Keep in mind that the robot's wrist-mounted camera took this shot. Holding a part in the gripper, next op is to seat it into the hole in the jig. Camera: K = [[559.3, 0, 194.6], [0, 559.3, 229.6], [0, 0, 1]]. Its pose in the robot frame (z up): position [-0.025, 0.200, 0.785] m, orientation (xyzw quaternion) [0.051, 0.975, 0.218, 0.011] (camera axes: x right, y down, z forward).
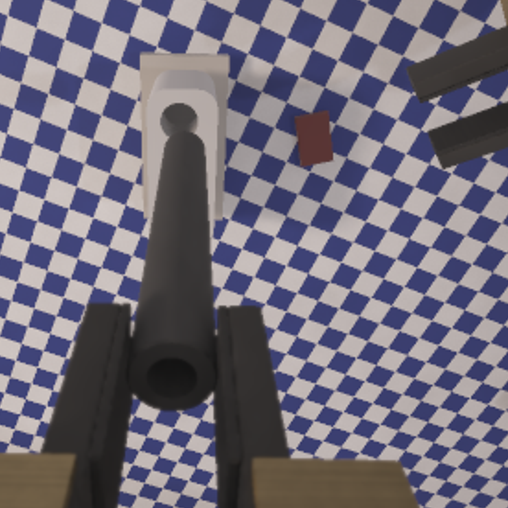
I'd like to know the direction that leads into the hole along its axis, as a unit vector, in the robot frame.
[0.00, 0.00, -1.00]

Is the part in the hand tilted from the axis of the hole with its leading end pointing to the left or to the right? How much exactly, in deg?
0°

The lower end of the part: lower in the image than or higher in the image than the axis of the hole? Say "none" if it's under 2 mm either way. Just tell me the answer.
none

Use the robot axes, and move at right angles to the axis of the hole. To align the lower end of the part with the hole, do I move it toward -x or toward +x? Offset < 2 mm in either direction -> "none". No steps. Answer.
+x

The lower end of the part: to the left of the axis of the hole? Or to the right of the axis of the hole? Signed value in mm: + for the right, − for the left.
3

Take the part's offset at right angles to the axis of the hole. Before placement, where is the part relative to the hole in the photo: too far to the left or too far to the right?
It's too far to the right.

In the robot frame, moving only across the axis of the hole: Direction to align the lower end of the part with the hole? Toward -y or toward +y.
-y

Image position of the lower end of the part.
(184, 151)

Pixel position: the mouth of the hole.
(179, 121)

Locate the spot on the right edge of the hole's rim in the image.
(198, 121)

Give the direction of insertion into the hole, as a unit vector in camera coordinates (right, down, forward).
[0.00, -0.43, 0.90]

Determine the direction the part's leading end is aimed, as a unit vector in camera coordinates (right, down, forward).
[0.00, -0.43, 0.90]

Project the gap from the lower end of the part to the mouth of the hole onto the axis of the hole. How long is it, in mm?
Can't tell exactly when looking along the axis: about 27 to 50 mm. A side view would settle it.

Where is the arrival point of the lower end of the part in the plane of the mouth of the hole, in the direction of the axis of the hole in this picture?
(186, 124)

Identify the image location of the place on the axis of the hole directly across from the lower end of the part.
(176, 148)

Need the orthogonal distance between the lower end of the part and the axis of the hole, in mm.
3

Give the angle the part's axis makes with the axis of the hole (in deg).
0
